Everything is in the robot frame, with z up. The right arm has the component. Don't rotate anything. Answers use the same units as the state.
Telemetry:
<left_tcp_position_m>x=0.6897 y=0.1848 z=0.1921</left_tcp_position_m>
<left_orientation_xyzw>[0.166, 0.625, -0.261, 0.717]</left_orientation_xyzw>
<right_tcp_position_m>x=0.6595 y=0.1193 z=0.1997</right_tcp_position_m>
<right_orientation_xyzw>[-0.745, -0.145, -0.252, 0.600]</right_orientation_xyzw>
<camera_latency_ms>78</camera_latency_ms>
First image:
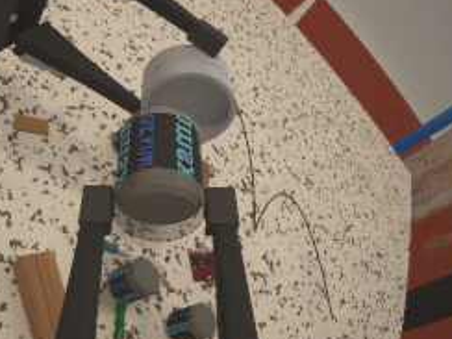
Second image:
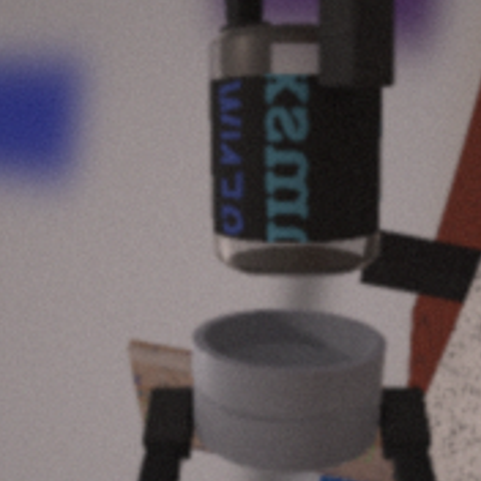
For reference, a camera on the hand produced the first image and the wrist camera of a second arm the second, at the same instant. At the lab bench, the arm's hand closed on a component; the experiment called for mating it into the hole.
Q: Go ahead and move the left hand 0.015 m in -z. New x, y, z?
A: x=0.6897 y=0.1848 z=0.1771
